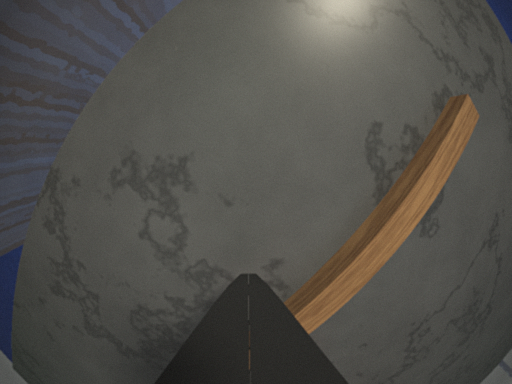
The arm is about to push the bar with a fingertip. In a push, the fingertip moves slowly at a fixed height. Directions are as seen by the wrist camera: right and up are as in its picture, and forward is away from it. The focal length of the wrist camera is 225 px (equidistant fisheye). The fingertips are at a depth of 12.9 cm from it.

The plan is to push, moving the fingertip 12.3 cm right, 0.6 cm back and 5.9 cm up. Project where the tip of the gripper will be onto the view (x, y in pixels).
(428, 180)

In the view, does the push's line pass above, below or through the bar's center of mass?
Above it

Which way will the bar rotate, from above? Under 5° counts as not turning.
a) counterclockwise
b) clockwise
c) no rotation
b

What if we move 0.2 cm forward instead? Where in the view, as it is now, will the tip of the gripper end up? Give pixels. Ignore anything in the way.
(247, 275)

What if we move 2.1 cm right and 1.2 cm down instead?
(282, 294)
